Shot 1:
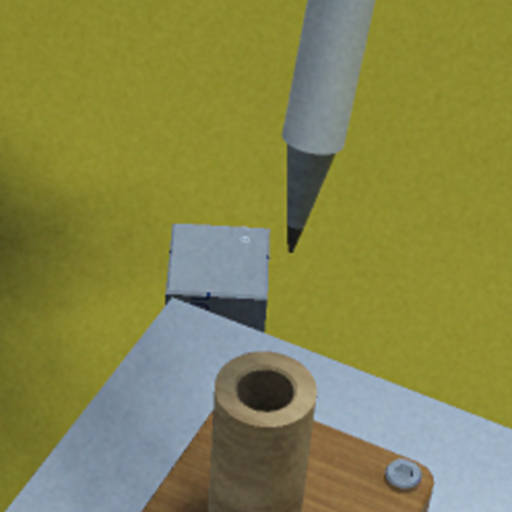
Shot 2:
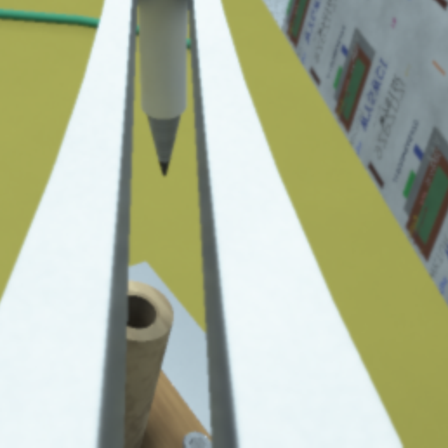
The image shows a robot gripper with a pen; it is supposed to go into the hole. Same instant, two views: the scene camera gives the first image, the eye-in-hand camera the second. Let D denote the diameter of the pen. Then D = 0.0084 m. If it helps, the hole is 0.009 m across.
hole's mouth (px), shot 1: (265, 388)
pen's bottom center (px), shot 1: (290, 251)
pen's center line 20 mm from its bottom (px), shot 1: (317, 118)
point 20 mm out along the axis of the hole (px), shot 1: (274, 294)
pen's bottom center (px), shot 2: (164, 174)
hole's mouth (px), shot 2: (135, 309)
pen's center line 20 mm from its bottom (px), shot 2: (163, 91)
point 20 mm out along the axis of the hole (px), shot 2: (153, 231)
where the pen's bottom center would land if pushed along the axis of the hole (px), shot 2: (135, 297)
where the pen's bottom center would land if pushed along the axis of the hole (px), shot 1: (275, 401)

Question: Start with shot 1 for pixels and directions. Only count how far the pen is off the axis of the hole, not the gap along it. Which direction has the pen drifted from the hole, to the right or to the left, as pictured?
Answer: It has drifted to the right.

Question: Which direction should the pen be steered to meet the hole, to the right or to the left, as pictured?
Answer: It should be steered to the left.

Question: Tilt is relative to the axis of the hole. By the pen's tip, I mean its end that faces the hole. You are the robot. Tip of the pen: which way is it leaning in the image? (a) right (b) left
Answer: b

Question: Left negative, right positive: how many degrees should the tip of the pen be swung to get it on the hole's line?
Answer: 5°

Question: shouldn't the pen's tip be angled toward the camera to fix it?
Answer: no

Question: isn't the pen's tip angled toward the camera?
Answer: yes

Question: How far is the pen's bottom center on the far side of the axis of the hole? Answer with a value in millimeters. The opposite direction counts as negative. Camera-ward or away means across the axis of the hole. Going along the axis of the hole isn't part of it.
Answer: -3

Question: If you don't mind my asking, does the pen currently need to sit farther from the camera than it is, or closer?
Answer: farther
